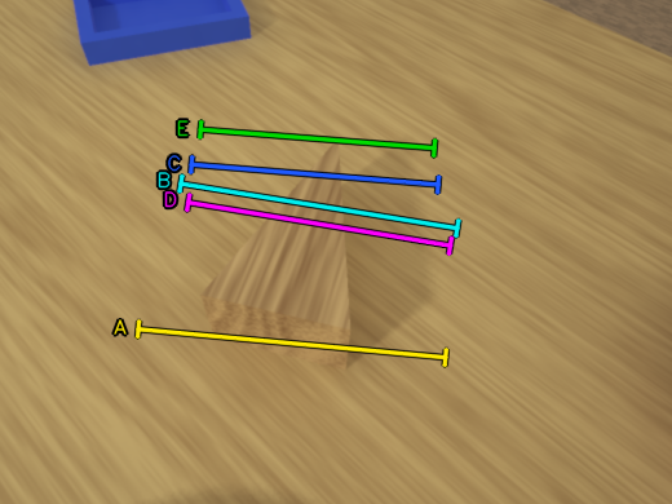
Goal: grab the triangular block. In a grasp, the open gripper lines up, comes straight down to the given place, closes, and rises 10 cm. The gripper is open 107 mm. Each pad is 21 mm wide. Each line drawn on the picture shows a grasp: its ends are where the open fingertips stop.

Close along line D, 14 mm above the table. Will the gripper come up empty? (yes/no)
no
